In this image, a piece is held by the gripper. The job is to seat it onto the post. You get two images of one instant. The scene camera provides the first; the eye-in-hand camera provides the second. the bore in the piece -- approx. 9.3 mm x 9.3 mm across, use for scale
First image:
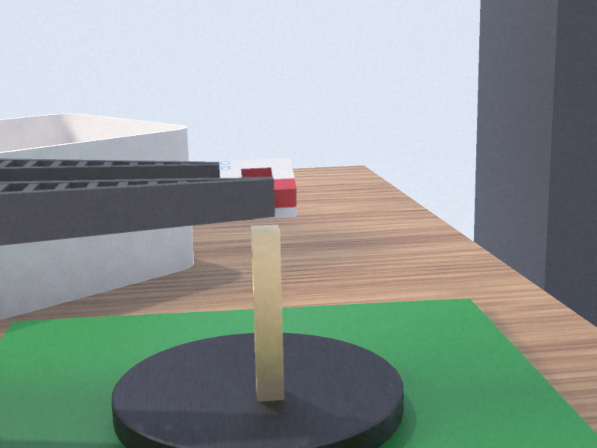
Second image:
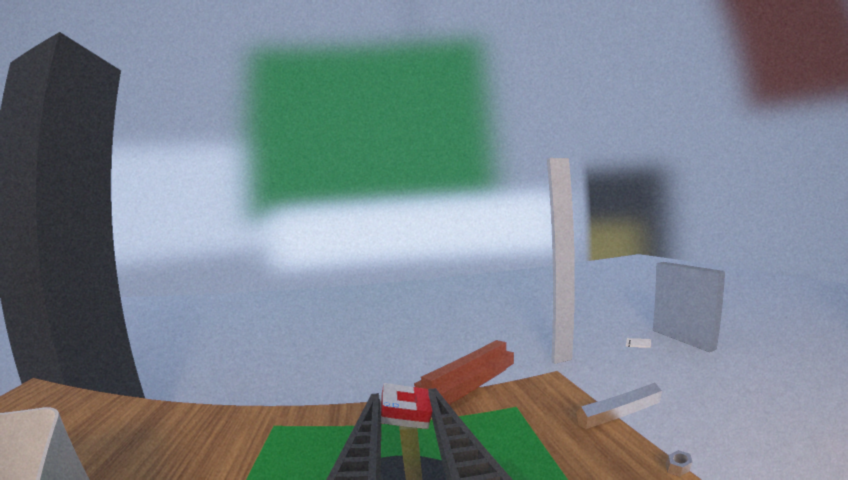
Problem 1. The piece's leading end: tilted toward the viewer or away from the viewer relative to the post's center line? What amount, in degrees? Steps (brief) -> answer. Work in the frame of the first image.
If it were straight, the piece would be seen about 78° from end-on
It's seen about 63° from end-on
Its top leans 78 - 63 = 15° toward the viewer, so its leading end points away from the viewer
So: Away, 15 degrees

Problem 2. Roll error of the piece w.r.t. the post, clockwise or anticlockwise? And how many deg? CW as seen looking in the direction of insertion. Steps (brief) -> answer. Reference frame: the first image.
Across its leading end, its midline runs from (221, 205) to (293, 201)
Matched to the post, that would run from (221, 205) to (293, 201)
So it's rolled about 0°
So: 0 degrees

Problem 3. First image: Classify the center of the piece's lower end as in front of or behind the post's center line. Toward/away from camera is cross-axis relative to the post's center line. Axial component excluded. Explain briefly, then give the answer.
The first image: leading end at (257, 203), post at (265, 228)
The second image: leading end at (403, 414), post at (407, 424)
Let g be the gap along the axis, d the offset away from the first image's camera, and s the offset to the right in the first image
s ≈ -2.0 mm
In the first image it looks 7.6 mm out along the axis: 0.97 g + 0.23 d = 7.6
In the second image it looks -1.7 mm across the axis (right is positive): -1.0 d + 0.05 s = -1.7
Solving: g = 7.5 mm, d = 1.6 mm
So: Behind

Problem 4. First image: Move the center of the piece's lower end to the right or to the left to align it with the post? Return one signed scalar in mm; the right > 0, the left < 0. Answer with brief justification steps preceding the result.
Leading end at (257, 203), post at (265, 228)
Gap along the axis ≈ 7.5 mm
Pushed straight on, it lands at (258, 227)
Its miss has a component of 6.7 px to the left
Scale that way ≈ 3.29 px/mm
Offset = 6.7 / 3.29 = 2.0 mm
So: +2.0
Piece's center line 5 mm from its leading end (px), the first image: (257, 188)
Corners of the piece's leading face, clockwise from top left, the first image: (220, 189), (290, 186), (297, 218), (222, 222)
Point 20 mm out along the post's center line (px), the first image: (263, 163)
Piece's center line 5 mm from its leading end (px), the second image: (405, 405)
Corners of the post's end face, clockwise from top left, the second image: (398, 420), (415, 418), (417, 428), (399, 429)
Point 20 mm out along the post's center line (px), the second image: (404, 388)
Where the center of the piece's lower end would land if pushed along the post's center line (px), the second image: (404, 426)

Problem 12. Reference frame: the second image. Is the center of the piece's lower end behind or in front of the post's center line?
In front

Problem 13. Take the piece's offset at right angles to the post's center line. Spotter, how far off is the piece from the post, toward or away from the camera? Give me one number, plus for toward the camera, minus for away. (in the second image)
+2.0 mm
